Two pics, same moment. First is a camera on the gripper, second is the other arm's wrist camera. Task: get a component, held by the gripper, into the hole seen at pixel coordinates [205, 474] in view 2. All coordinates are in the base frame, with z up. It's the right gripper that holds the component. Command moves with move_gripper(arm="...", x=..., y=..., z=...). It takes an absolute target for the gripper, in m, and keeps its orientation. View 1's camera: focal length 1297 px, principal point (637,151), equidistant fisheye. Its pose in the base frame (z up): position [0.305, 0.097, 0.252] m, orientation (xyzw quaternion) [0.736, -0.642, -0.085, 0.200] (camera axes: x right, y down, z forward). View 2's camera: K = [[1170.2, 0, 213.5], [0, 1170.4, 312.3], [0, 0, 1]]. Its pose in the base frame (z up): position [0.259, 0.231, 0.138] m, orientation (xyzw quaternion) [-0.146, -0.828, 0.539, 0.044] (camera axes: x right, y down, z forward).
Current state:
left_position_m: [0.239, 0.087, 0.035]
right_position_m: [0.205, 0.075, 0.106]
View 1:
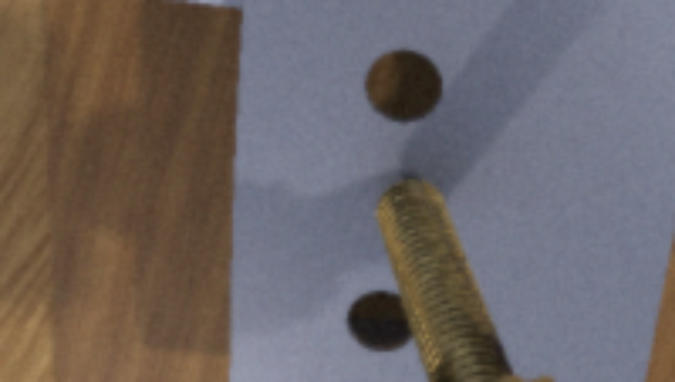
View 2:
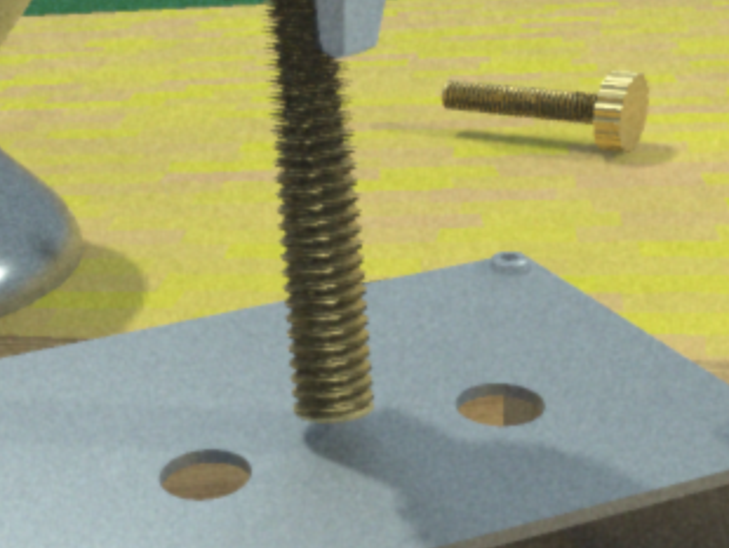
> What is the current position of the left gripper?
[0.239, 0.087, 0.035]
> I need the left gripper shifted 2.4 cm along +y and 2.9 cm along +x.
move_gripper(arm="left", x=0.268, y=0.111, z=0.035)
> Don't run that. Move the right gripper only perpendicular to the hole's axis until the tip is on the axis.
move_gripper(arm="right", x=0.226, y=0.078, z=0.106)
